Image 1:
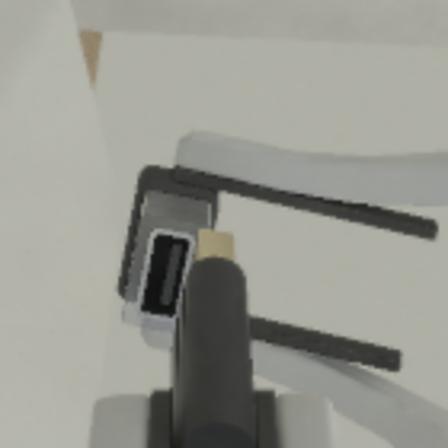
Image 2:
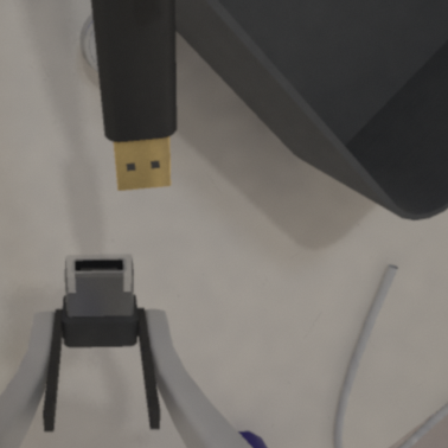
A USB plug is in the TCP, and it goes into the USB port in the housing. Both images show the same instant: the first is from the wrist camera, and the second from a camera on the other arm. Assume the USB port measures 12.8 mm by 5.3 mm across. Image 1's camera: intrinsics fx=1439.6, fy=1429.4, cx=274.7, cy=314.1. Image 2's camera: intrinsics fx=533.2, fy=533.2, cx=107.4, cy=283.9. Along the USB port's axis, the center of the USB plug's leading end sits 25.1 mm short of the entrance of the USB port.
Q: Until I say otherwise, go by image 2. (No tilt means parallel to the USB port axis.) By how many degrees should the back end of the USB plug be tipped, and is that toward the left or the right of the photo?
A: 5°, toward the right.

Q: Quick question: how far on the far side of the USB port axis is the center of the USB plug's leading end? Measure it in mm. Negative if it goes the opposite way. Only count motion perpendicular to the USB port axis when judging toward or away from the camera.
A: -4

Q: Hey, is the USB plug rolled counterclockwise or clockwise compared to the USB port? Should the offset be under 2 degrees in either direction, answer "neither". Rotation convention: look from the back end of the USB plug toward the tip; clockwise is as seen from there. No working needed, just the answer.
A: neither

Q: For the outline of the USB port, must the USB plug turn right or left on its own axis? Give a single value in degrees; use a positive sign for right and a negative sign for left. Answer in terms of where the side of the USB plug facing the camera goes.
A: 0
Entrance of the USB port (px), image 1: (165, 275)
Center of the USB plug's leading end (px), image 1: (208, 271)
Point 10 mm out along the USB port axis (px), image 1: (162, 298)
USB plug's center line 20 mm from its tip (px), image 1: (209, 340)
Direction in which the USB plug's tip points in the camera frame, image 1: [-0.05, -0.44, 0.90]
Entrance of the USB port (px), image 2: (99, 265)
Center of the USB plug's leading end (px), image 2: (143, 184)
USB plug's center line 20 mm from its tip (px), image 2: (138, 96)
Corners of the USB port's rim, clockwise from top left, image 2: (75, 260), (123, 259), (124, 270), (74, 271)
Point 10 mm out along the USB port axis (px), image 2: (98, 232)
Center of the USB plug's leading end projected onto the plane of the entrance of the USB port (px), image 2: (140, 274)
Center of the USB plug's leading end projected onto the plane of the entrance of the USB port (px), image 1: (209, 216)

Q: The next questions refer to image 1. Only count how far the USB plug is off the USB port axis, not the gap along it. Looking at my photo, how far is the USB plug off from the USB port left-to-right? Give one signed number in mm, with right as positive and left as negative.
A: +6 mm

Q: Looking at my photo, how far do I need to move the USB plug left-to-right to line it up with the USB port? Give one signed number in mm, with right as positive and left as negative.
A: -6 mm
